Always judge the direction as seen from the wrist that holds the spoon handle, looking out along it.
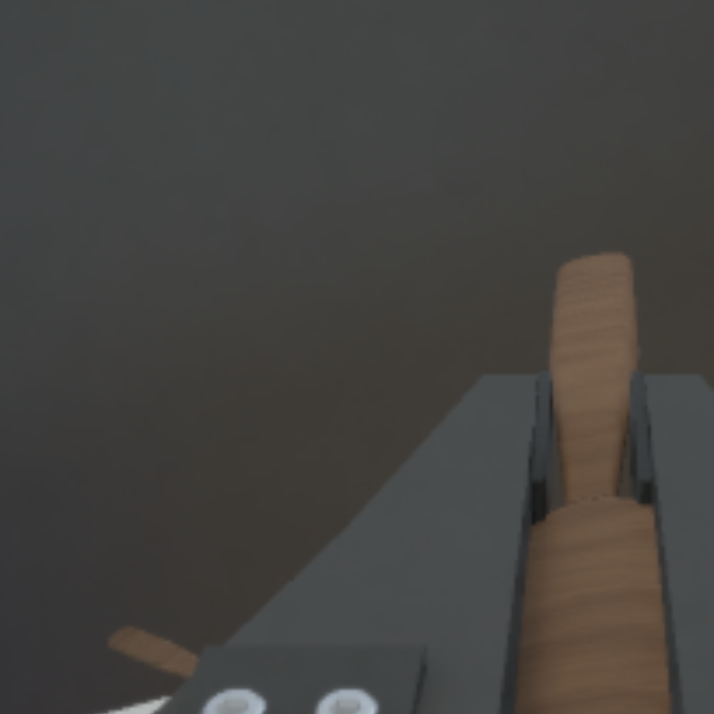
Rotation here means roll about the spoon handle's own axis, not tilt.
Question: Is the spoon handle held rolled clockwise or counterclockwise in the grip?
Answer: counterclockwise
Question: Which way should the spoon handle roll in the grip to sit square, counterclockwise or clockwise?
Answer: clockwise
